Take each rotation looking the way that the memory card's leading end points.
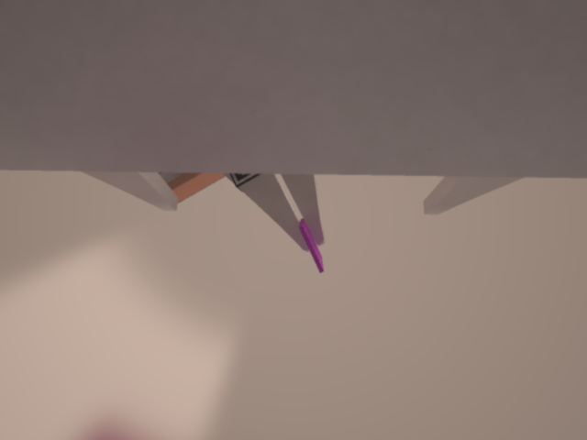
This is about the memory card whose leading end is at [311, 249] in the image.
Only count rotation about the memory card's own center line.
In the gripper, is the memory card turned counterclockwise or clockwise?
counterclockwise
